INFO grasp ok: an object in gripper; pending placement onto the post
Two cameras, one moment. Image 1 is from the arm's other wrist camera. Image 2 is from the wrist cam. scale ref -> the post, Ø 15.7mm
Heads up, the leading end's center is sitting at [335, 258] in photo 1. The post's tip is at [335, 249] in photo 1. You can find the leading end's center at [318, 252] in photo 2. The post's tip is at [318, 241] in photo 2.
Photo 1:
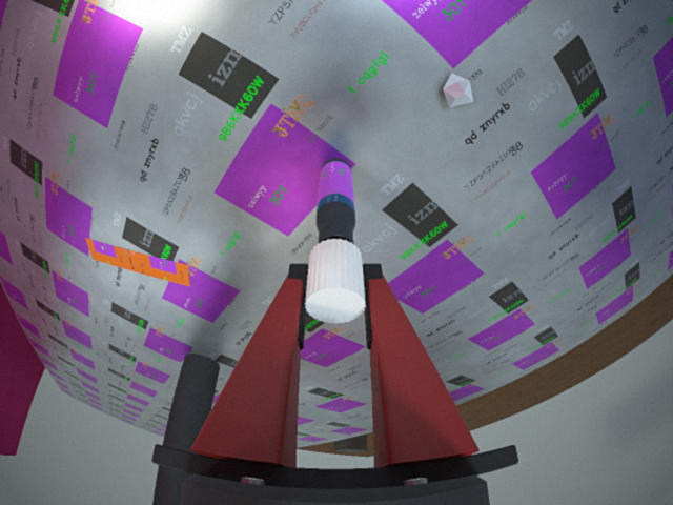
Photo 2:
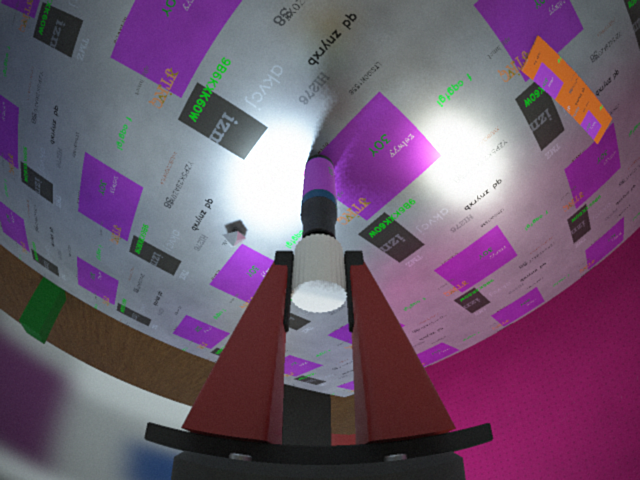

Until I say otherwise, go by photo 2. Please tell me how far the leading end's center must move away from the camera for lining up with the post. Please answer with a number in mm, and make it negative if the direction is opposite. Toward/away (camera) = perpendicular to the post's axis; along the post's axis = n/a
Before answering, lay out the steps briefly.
Photo 2: leading end at [318, 252], post at [318, 241]
Photo 1: leading end at [335, 258], post at [335, 249]
Let g be the gap along the axis, d the offset away from photo 2's camera, and s the offset to the right in photo 2
s ≈ 0.0 mm
In photo 2 it looks 4.7 mm out along the axis: 0.68 g + 0.73 d = 4.7
In photo 1 it looks 3.9 mm out along the axis: 0.67 g - 0.74 d = 3.9
Solving: g = 6.4 mm, d = 0.5 mm
Final answer: -0.5
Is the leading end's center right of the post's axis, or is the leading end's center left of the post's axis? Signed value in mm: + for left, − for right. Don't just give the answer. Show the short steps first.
Leading end at [318, 252], post at [318, 241]
Gap along the axis ≈ 6.3 mm
Pushed straight on, it lands at [318, 242]
Its miss has a component of 0.1 px right
Scale that way ≈ 2.19 px/mm
Offset = 0.1 / 2.19 = 0.0 mm
Final answer: 0.0
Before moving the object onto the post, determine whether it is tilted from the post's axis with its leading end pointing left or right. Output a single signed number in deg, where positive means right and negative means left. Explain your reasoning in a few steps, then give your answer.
Leading end at [318, 252]
20 mm back along its center line: [318, 288]
If it were straight, that would be at [318, 288]
The difference has a component of 0.1 px right
At about 2.55 px/mm, that's 0.1 / 2.55 = 0.0 mm
Its back end leans asin(0.0 / 20) = 0° that way
Final answer: 0
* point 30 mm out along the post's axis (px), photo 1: [335, 305]
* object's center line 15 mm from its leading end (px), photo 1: [335, 286]
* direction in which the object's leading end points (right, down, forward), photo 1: [0.00, -0.68, 0.73]
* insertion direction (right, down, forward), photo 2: [0.00, -0.68, 0.73]
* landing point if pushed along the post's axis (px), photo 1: [335, 248]
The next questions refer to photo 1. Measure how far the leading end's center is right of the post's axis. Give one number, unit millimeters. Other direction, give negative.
0.0
